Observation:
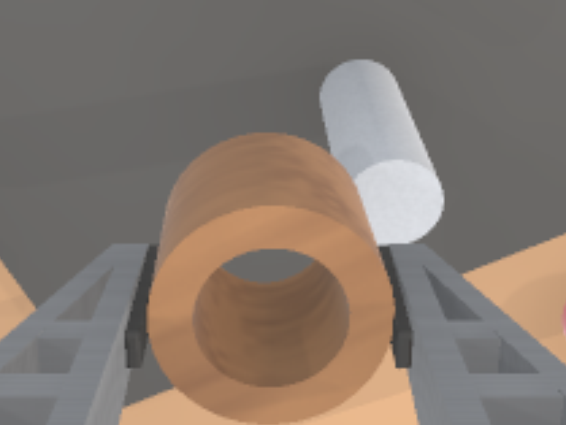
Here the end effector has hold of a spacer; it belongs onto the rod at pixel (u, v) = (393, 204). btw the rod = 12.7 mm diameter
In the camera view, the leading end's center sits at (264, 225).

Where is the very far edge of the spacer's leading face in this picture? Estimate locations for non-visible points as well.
(283, 311)
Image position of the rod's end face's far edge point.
(399, 245)
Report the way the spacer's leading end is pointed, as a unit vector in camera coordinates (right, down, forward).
[-0.04, -0.28, 0.96]
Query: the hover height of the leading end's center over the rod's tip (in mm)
3 mm
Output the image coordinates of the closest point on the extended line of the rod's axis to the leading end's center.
(398, 219)
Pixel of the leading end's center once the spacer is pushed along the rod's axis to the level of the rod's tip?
(264, 210)
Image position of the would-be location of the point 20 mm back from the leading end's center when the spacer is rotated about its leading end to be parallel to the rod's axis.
(271, 338)
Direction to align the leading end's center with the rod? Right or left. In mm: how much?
right, 16 mm
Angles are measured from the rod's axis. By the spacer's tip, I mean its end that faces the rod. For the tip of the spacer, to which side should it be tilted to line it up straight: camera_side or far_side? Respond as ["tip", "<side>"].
["tip", "camera_side"]
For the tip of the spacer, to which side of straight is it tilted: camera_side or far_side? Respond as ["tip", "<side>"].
["tip", "far_side"]
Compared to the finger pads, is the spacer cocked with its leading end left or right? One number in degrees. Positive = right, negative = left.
-2
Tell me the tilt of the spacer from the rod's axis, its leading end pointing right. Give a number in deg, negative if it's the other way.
-1
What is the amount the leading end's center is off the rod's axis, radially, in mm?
16 mm
